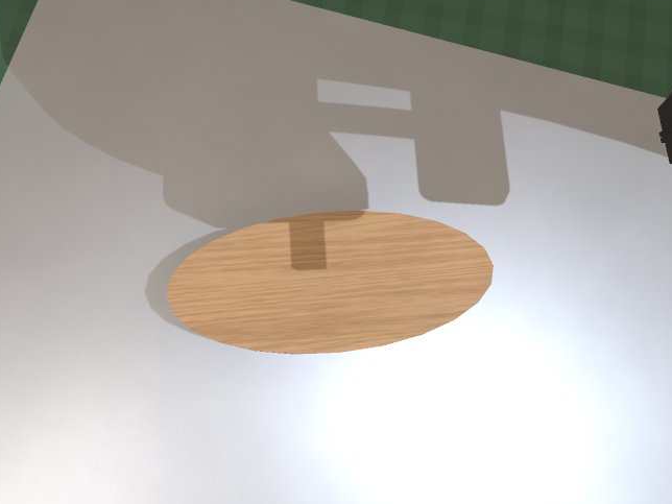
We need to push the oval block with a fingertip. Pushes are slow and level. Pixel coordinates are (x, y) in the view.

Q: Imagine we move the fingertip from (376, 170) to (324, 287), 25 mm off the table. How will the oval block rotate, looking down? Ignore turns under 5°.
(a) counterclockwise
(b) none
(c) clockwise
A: b
